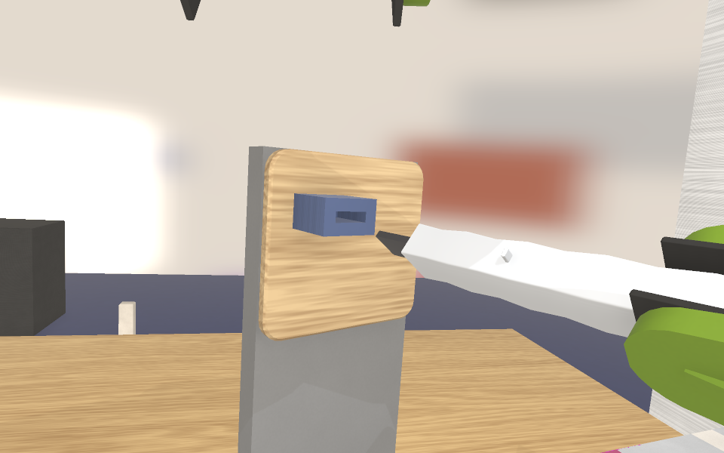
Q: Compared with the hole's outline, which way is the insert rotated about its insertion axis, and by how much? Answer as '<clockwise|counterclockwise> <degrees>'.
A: clockwise 38
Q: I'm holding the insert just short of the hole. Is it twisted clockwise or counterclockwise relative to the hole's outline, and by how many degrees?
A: Clockwise, 38 degrees.
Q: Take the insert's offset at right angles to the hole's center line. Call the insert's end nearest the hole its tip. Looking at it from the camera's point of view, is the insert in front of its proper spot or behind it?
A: behind
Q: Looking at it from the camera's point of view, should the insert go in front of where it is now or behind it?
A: front
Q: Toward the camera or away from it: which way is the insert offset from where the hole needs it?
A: Away
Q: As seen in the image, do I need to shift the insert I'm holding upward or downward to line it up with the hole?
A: upward
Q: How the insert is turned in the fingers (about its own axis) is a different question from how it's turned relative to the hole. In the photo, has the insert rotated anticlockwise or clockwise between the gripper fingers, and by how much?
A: It has rotated 13° anticlockwise between the fingers.
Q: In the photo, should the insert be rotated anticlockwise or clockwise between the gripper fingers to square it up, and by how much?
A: It should be rotated 13° clockwise between the fingers.
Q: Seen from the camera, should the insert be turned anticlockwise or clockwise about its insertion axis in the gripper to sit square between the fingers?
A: Clockwise
